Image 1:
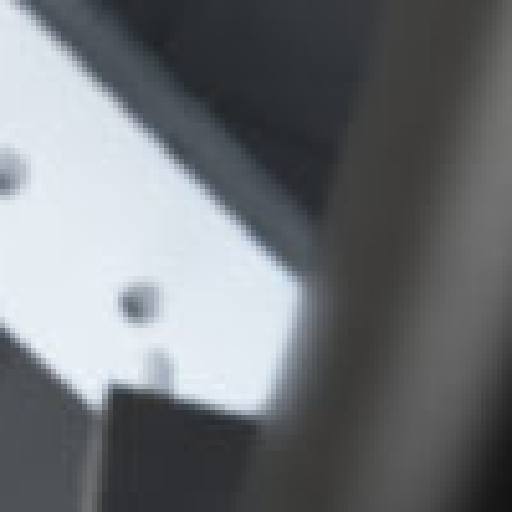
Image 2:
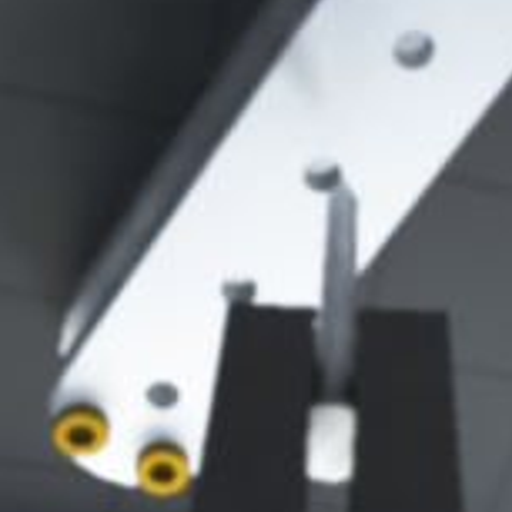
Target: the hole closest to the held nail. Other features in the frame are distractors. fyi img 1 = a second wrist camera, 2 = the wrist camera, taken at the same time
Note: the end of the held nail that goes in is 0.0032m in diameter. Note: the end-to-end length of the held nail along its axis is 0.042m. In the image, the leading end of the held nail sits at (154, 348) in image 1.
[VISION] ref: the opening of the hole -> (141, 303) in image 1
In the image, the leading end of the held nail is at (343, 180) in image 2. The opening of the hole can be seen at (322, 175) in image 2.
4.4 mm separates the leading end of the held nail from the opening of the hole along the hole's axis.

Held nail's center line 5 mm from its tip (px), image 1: (153, 369)
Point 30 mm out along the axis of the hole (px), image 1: (142, 480)
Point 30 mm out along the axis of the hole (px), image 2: (349, 325)
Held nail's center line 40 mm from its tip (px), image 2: (331, 424)
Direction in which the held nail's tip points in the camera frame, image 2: [0.01, -0.56, 0.83]
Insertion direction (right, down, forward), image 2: [-0.10, -0.53, 0.84]
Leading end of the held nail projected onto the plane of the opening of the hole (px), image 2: (340, 162)
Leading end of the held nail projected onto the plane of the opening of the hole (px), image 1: (153, 325)
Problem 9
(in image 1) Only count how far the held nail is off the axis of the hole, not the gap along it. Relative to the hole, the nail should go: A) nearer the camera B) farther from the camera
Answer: A
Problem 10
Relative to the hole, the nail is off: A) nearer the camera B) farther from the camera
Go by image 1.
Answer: B
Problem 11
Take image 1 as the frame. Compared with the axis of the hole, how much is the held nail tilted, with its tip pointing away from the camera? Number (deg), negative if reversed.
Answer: 7
